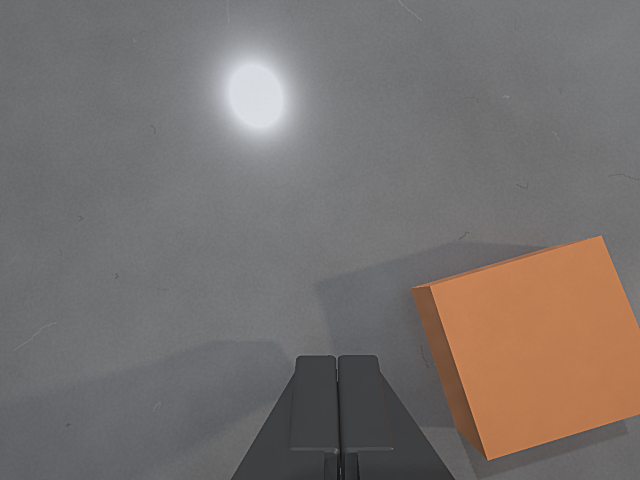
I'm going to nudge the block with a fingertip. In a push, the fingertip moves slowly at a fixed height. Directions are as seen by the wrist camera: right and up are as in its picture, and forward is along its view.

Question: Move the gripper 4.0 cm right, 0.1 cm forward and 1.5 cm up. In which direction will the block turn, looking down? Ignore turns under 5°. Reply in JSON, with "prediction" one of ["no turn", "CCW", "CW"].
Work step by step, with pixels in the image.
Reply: The push goes from [336, 378] to [522, 309].
In the image, it goes mostly right.
The center of mass is at [523, 338]. Projected to the push's height, it's at [534, 341].
The push's line passes above the center of mass.
Pushing right, above the center of mass, turns it clockwise.
Answer: {"prediction": "CW"}
